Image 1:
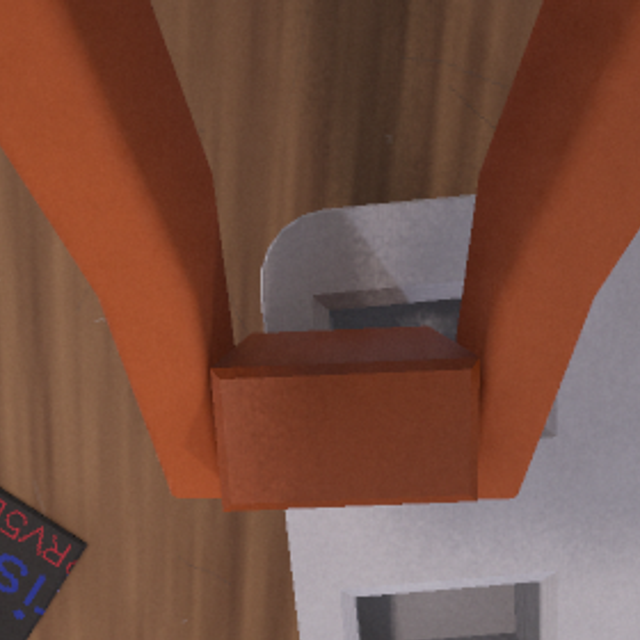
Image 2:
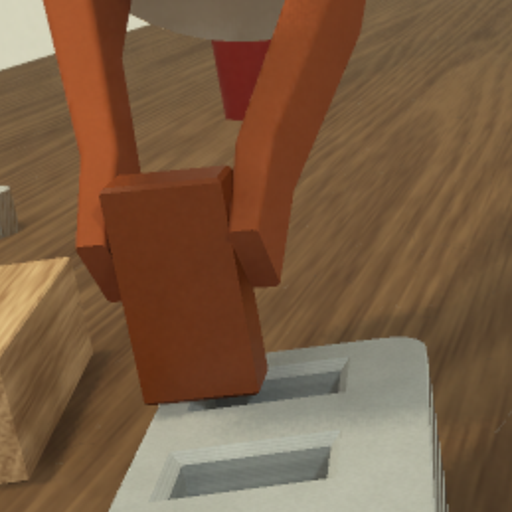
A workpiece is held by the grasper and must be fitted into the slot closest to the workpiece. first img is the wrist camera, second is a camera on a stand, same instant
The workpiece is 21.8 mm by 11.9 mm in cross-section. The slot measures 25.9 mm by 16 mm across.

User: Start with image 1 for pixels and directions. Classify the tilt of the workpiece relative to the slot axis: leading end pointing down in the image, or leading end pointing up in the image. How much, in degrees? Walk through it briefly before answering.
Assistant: Leading end at x=341, y=378
30 mm back along its center line: x=345, y=415
If it were straight, that would be at x=341, y=410
The difference has a component of 5.3 px down in the image
At about 10.73 px/mm, that's 5.3 / 10.73 = 0.5 mm
Its rear end leans asin(0.5 / 30) = 1° that way, so its leading end points up in the image
Answer: 1° up
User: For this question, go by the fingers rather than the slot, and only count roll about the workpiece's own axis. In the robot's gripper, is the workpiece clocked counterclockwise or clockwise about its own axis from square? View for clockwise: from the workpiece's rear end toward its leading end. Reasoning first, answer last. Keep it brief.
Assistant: Across its leading end, its midline runs from x=261, y=381 to x=421, y=375
Square in the fingers, that would run from x=261, y=378 to x=421, y=378
So it's rolled about 2° counterclockwise
Answer: counterclockwise
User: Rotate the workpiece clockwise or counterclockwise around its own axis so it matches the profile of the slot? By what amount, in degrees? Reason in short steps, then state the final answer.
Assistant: Across its leading end, its midline runs from x=261, y=381 to x=421, y=375
Matched to the slot, that would run from x=262, y=385 to x=421, y=371
So it's rolled about 3° clockwise
Answer: 3° counterclockwise
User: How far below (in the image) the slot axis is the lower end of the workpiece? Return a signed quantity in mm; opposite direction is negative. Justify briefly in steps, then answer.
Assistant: Leading end at x=341, y=378, slot at x=437, y=367
Gap along the axis ≈ 0.4 mm
Pushed straight in, it lands at x=341, y=378
Its miss has a component of 10.3 px down in the image
Scale that way ≈ 8.19 px/mm
Offset = 10.3 / 8.19 = 1.3 mm
Answer: +1.3
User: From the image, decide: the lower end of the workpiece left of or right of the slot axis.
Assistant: left
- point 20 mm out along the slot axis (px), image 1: x=456, y=384
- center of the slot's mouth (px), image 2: x=271, y=383
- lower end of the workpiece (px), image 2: x=208, y=390
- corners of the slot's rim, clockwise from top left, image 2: x=210, y=377, x=339, y=361, x=335, y=389, x=198, y=407
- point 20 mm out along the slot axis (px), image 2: x=253, y=285
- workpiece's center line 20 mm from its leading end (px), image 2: x=189, y=292
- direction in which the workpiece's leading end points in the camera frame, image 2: [0.09, 0.93, 0.37]
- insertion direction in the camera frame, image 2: [0.10, 0.93, 0.35]
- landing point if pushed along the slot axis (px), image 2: x=208, y=391
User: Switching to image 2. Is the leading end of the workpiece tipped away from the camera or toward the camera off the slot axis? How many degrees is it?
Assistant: 1° away
